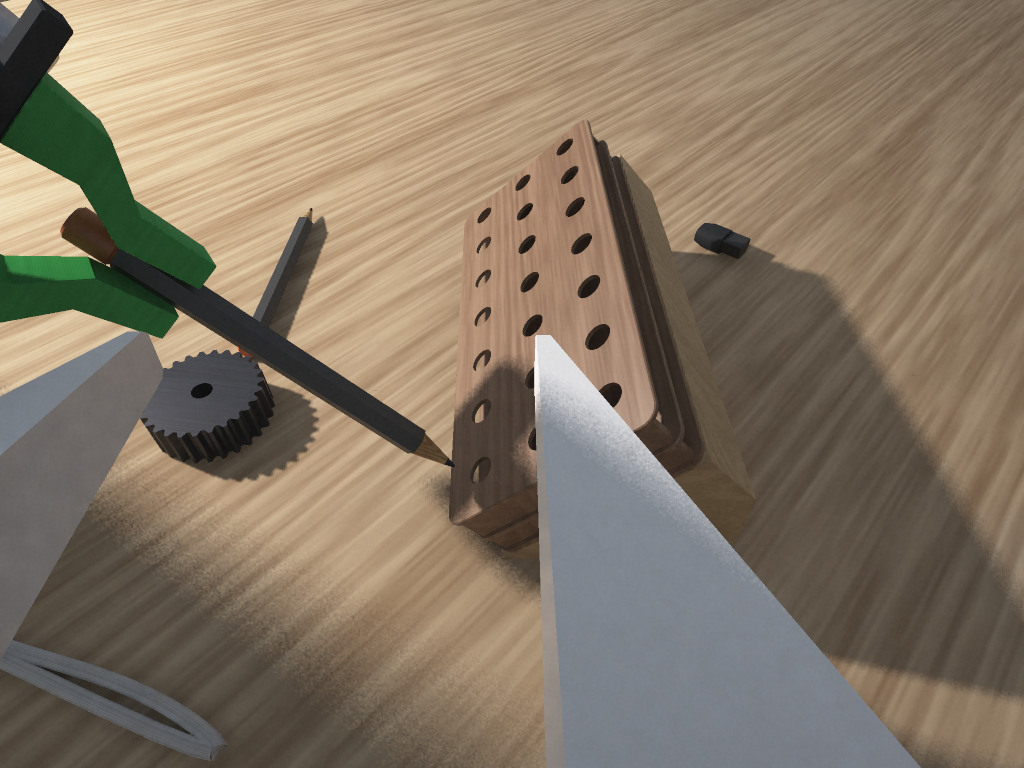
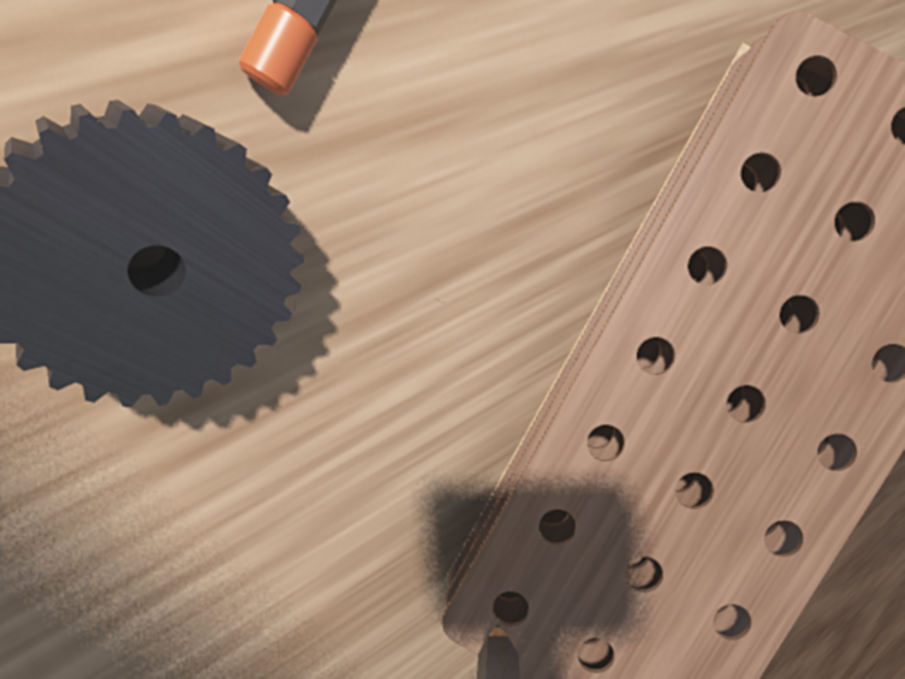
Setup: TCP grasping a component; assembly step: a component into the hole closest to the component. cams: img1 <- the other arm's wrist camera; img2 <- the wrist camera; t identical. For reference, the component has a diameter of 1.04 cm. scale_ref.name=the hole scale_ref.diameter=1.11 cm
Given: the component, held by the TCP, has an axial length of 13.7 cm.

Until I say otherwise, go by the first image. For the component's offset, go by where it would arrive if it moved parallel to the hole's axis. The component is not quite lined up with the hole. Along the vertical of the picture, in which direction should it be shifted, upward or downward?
Upward
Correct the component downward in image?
No
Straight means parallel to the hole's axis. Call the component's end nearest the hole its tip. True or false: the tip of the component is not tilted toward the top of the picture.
True
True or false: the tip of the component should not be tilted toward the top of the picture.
False
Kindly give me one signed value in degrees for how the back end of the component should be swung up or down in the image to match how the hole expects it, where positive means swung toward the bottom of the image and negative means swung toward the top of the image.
+2°
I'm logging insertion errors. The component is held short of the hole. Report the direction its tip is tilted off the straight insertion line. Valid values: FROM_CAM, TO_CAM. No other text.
TO_CAM
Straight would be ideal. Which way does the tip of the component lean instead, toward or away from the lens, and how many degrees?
Toward the lens, 8°
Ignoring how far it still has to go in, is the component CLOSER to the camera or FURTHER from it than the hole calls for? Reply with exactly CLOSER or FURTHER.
FURTHER
